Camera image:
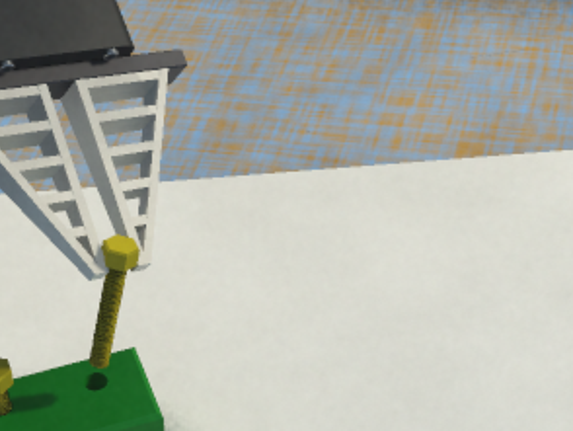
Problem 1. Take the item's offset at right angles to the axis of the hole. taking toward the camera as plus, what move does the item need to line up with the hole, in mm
-3.3 mm
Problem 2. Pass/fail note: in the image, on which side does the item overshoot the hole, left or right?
Right
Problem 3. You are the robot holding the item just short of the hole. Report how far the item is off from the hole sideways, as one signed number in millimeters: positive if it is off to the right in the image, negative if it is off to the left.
+1.5 mm
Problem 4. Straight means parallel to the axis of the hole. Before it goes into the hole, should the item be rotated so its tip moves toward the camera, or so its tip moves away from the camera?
It should be rotated so its tip moves away from the camera.
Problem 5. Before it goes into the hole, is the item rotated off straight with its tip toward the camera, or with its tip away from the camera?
It's rotated with its tip toward the camera.
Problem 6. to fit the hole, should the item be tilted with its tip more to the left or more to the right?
right
